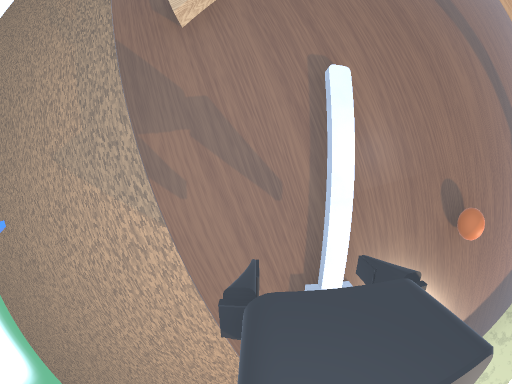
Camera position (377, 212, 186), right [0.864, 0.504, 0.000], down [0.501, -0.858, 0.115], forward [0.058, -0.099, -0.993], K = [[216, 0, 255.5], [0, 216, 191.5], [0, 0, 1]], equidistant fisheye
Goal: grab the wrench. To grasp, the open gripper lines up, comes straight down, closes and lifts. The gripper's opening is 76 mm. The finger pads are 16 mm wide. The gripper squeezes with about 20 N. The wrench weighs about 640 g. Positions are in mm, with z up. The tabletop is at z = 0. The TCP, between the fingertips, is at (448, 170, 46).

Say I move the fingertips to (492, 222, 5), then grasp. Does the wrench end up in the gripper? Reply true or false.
false

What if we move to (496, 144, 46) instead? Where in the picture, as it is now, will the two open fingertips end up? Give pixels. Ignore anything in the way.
(294, 317) and (375, 306)

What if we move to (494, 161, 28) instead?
(299, 290) and (376, 282)

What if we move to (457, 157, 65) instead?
(261, 302) and (366, 294)
